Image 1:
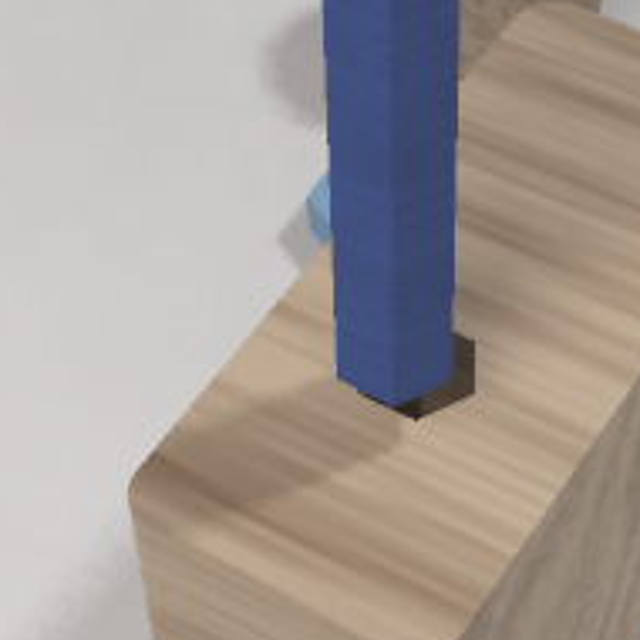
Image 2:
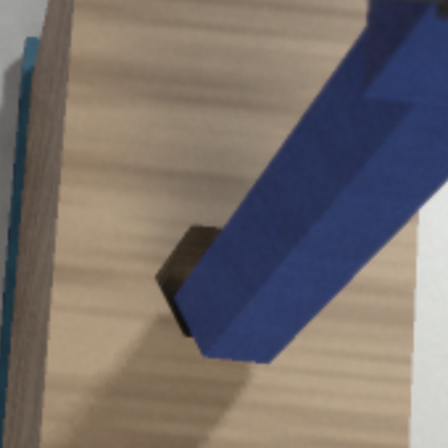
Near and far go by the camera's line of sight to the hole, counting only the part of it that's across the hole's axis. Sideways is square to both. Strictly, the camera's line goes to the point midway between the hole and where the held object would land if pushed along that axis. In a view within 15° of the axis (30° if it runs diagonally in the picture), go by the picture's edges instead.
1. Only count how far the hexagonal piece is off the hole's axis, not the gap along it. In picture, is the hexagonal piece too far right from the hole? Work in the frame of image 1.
No
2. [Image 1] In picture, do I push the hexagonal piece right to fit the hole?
Yes
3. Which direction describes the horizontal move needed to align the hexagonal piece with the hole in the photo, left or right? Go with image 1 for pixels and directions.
Right
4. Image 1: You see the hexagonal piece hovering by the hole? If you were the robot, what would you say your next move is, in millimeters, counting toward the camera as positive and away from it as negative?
-3.9 mm
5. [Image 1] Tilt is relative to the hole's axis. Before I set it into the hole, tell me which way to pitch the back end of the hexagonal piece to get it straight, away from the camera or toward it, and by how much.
Away from the camera by 3°
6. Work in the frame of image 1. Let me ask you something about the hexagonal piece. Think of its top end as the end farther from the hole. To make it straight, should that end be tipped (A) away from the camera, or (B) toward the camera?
A
